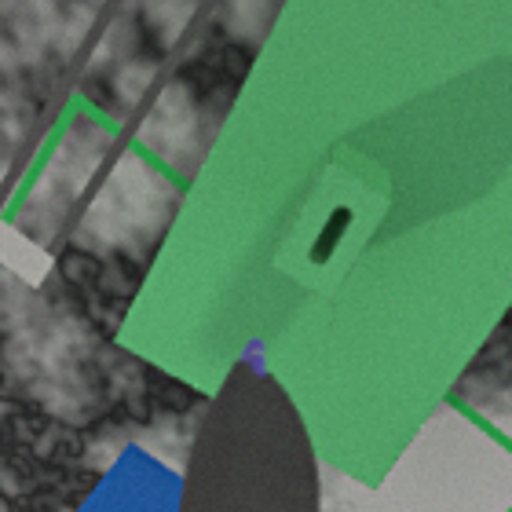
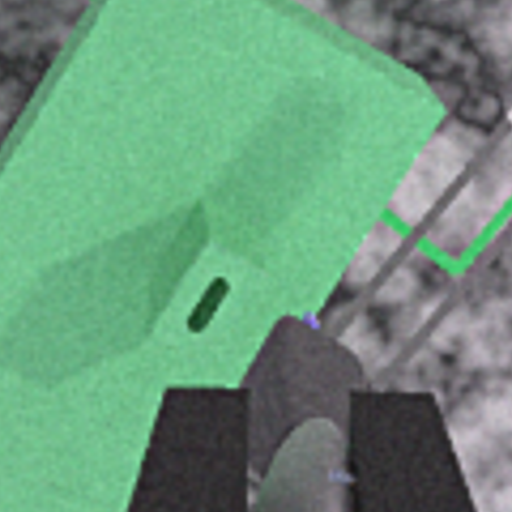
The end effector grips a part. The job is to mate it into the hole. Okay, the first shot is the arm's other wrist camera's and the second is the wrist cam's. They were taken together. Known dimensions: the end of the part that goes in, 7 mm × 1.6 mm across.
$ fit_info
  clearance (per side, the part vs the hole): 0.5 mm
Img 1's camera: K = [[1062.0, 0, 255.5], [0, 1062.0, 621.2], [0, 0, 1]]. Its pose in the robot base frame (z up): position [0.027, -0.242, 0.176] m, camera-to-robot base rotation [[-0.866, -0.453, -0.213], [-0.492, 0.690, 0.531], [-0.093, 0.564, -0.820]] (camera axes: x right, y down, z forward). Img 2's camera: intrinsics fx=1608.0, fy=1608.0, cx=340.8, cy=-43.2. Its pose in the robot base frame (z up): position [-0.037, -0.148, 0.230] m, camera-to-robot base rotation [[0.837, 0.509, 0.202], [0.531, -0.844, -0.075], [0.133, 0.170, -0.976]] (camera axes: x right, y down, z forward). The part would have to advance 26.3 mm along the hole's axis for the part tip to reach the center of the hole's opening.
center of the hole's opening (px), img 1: [330, 235]
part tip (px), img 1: [245, 359]
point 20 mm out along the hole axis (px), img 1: [323, 283]
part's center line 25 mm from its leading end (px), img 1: [248, 500]
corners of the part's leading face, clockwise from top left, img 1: [251, 337], [262, 342], [238, 381], [228, 377]
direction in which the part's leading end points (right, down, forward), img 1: [-0.02, -0.70, 0.71]
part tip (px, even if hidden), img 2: [296, 338]
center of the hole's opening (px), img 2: [207, 305]
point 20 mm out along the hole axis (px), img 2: [217, 372]
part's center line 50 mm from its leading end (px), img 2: [297, 482]
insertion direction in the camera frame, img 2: [-0.13, -0.17, 0.98]
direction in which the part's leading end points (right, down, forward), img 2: [-0.03, 0.01, 1.00]
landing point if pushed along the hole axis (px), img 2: [274, 254]
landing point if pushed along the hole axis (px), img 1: [265, 286]

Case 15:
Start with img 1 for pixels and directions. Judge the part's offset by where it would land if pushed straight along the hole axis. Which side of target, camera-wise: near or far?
Far.

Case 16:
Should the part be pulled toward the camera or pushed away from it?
pulled

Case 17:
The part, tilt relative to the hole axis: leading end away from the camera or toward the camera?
toward

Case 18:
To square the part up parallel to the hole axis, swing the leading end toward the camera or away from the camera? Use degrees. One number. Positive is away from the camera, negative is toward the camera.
8.8

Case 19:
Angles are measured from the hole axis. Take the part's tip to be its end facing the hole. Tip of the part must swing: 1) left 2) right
2

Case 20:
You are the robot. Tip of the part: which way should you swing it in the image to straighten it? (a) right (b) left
a

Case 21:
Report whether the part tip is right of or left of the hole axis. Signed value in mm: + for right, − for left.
-7

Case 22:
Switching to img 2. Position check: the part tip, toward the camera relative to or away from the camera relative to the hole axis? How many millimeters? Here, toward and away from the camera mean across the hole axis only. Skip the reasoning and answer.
toward, 5 mm

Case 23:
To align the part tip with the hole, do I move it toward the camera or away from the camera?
away
